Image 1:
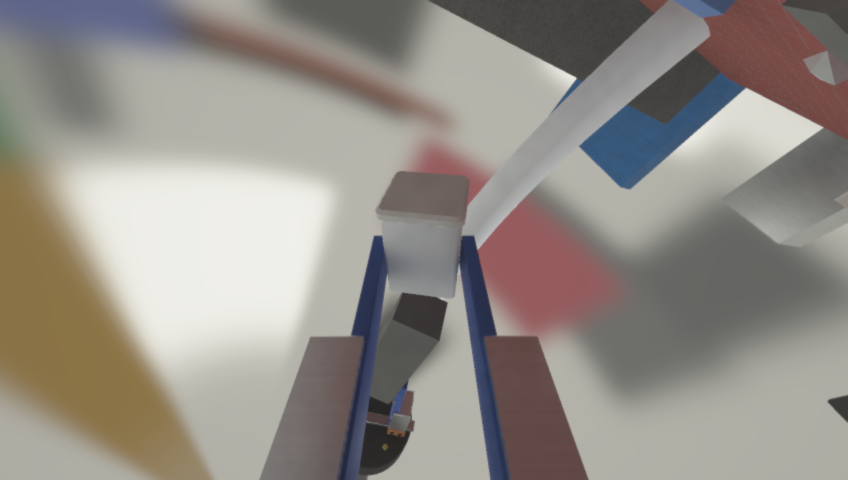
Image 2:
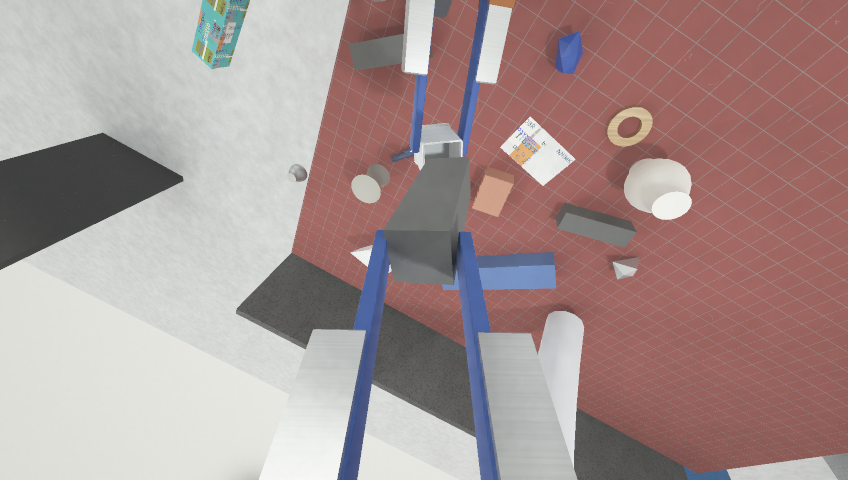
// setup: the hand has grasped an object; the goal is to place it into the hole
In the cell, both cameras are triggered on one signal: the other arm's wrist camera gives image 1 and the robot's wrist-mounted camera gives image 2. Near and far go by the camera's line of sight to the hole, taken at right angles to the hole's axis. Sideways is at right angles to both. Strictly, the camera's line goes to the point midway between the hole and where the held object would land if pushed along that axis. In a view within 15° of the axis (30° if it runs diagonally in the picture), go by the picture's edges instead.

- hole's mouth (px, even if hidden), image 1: [426, 271]
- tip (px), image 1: [422, 310]
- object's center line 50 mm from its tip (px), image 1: [396, 350]
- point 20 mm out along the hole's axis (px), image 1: [426, 296]
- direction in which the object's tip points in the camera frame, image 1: [0.36, -0.70, -0.61]
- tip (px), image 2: [449, 177]
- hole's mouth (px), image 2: [443, 161]
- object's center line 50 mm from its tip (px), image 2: [437, 210]
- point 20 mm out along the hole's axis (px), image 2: [449, 171]
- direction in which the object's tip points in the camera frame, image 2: [0.21, -0.54, 0.82]
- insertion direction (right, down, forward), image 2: [-0.17, -0.57, 0.80]
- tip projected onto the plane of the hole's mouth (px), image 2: [439, 161]
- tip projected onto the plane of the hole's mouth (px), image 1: [421, 271]
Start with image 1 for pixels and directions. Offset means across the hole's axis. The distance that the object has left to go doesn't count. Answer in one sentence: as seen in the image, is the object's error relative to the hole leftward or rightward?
Its error is leftward.
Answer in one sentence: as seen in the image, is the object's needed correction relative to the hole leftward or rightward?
Its needed correction is rightward.
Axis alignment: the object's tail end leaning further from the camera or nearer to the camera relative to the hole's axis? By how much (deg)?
further, 1°
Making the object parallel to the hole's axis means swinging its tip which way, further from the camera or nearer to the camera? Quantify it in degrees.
further, 1°
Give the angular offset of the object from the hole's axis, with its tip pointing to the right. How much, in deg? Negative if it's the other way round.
+22
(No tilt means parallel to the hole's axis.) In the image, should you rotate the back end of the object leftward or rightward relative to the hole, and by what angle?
Rightward, 22°
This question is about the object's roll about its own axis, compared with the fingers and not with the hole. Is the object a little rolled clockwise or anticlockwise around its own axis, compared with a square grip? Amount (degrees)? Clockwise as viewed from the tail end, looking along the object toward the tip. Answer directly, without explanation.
anticlockwise, 7°
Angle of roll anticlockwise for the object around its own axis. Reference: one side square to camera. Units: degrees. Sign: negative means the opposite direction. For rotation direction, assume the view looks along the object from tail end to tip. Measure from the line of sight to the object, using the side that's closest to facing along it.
-13
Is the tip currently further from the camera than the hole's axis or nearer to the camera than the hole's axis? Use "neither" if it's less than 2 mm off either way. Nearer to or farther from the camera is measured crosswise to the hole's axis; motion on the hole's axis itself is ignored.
neither
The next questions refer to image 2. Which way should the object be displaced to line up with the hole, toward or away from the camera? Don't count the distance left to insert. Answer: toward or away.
away
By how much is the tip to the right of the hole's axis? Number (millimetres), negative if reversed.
-2.0
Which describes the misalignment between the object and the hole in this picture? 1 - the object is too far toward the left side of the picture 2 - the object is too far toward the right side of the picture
1
